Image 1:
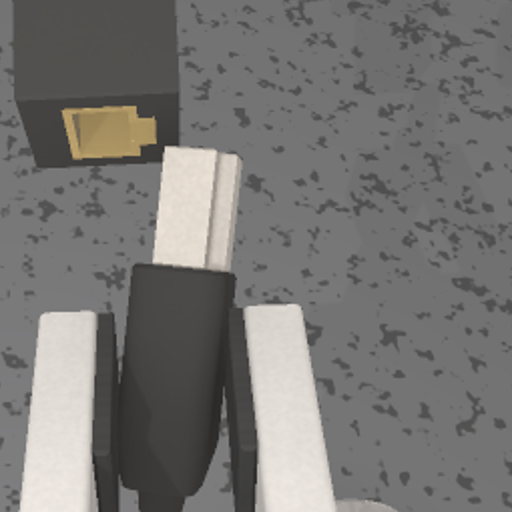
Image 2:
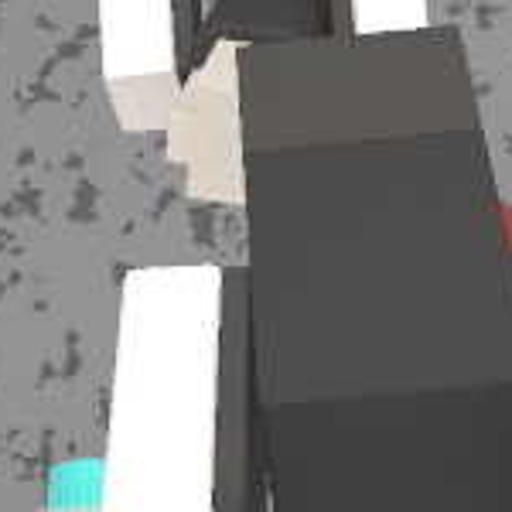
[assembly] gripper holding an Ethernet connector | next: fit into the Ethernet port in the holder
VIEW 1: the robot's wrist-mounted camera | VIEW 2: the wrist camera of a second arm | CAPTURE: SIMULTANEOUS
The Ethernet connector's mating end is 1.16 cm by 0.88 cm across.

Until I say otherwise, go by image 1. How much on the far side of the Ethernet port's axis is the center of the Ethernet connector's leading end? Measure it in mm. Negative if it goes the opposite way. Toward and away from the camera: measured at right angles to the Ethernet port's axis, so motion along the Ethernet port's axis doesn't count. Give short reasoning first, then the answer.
Image 1: tip at (198, 153), Ethernet port at (103, 133)
Image 2: tip at (223, 145), Ethernet port at (352, 126)
Let g be the gap along the axis, d the offset away from image 1's camera, and s the offset to the right in image 1
s ≈ 12.2 mm
In image 1 it looks 2.8 mm out along the axis: 0.9 g + 0.44 d - 0.02 s = 2.8
In image 2 it looks 0.0 mm out along the axis: 0.59 g - 0.8 d + 0.04 s = 0.0
Solving: g = 2.3 mm, d = 2.3 mm
=> 2.3
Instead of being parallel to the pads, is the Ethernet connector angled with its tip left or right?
Right
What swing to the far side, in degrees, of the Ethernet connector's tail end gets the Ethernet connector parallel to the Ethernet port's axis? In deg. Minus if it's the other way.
-19
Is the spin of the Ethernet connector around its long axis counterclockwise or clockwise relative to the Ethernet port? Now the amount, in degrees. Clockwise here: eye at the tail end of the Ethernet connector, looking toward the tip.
Counterclockwise, 10 degrees
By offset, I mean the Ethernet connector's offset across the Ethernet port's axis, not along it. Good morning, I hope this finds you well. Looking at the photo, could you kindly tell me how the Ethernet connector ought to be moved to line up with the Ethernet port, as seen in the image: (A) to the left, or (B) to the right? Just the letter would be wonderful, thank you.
A
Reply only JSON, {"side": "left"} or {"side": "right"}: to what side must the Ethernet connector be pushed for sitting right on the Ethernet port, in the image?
{"side": "left"}
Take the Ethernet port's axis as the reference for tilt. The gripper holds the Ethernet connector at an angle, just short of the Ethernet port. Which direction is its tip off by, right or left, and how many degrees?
Right, 9 degrees
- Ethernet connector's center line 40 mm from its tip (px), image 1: (166, 453)
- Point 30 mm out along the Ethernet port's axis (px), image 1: (110, 359)
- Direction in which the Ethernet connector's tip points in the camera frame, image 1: [0.10, -0.99, -0.10]
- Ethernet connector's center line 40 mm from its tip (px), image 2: (277, 32)
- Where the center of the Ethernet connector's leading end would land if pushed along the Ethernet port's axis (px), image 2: (224, 160)
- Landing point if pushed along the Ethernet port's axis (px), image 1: (197, 137)
